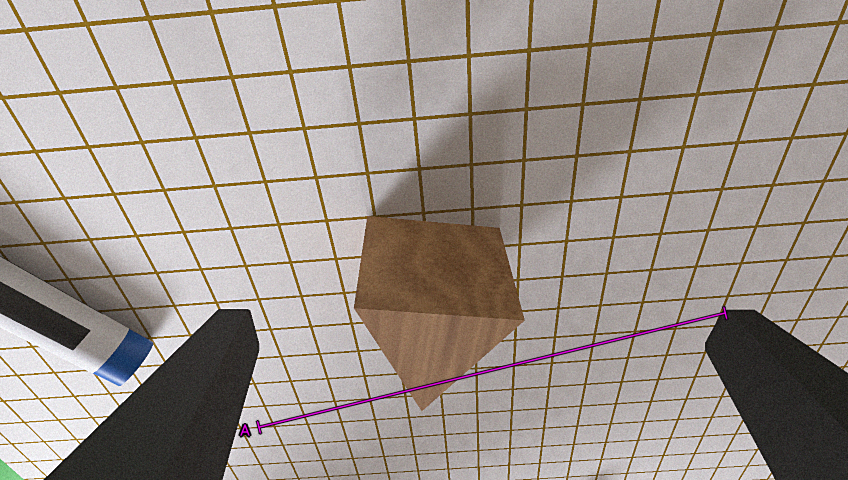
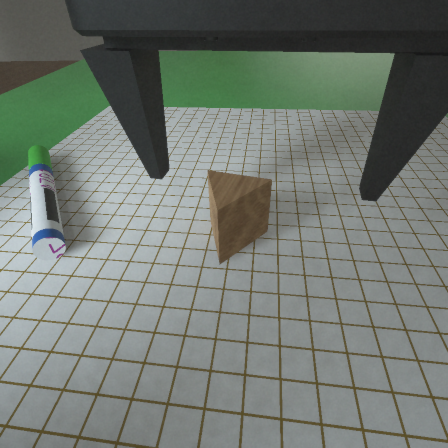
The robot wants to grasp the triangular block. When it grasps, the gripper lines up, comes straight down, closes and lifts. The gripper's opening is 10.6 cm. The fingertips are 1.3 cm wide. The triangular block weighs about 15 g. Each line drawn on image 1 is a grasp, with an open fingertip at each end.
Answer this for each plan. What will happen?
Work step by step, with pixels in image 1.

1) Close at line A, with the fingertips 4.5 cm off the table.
Open fingertips: (258, 427) and (725, 313)
Way in: clear.
Between the pads: nothing. They close 0.8 cm short of it.
Answer: The fingers miss it, and close on air.
